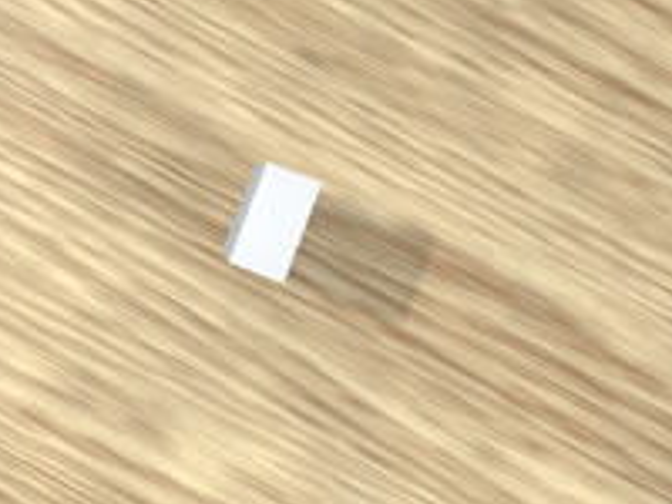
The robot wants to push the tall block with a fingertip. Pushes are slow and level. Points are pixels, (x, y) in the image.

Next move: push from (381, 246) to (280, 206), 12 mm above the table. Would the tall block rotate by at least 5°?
Yes
